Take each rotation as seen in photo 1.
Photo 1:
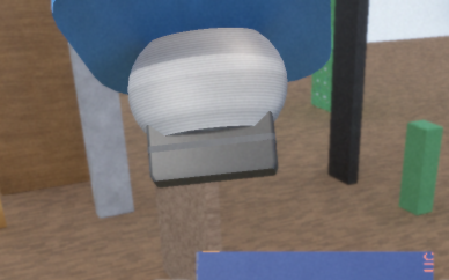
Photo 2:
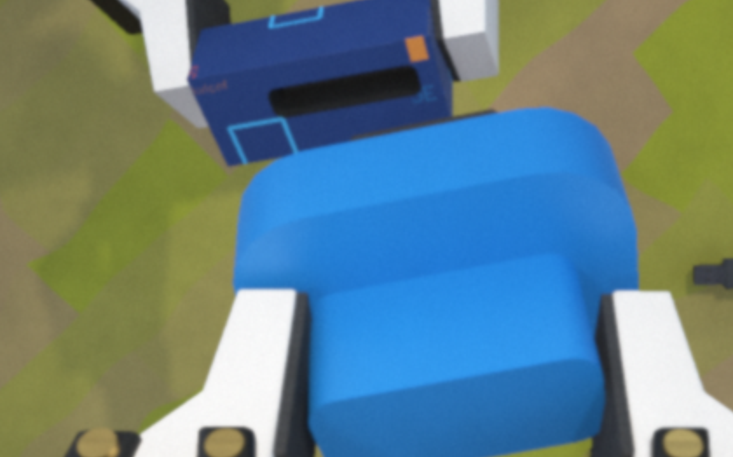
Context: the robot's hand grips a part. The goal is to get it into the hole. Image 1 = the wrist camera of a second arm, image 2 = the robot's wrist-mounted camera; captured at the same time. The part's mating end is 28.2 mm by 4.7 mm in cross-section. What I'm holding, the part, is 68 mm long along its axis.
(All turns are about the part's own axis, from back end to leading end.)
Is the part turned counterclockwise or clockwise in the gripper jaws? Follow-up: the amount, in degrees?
10 degrees clockwise

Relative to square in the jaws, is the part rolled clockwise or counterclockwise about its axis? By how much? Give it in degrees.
10 degrees clockwise
